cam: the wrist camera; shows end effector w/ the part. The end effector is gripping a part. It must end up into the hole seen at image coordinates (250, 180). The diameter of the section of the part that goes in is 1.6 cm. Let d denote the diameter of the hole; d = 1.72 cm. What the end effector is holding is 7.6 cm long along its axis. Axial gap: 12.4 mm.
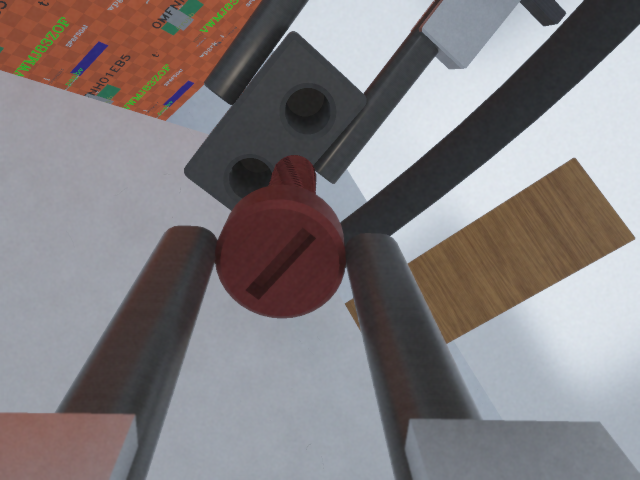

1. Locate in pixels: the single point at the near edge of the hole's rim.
(253, 159)

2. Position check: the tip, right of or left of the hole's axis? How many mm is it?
right, 16.1 mm

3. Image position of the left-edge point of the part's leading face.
(275, 172)

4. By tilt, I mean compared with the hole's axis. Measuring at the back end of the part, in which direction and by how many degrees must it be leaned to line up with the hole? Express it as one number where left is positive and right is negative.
-3°

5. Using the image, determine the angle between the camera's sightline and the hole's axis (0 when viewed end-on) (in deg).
17°

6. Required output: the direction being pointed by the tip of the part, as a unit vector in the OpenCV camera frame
[0.00, -0.38, 0.92]

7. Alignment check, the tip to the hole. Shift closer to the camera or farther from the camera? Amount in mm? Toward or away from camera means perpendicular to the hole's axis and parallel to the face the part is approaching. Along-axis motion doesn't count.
farther, 7.9 mm

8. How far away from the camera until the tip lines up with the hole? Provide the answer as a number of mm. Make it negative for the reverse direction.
7.9

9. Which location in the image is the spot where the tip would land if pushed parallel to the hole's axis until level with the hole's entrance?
(294, 166)

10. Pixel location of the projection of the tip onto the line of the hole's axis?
(248, 190)

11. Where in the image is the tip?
(294, 175)

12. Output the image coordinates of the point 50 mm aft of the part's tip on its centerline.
(286, 224)

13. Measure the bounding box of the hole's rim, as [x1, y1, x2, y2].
[228, 159, 272, 201]
